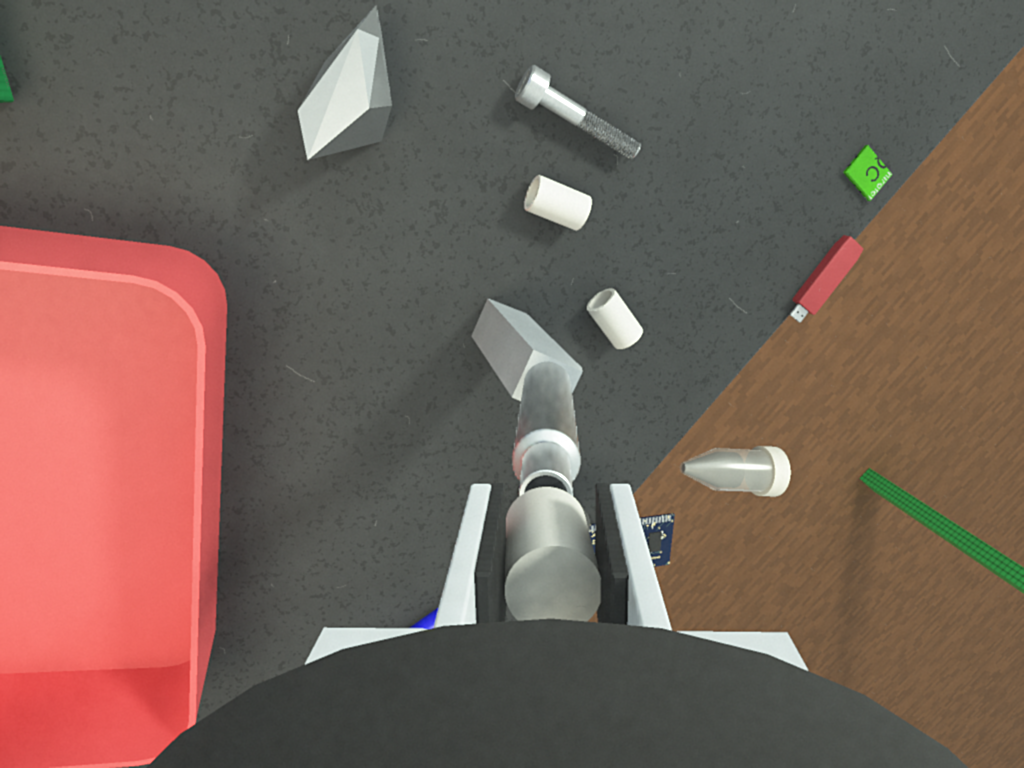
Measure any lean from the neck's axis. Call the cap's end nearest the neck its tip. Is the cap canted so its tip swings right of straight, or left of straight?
Left
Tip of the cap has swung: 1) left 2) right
1
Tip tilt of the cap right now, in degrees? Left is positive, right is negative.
+3°
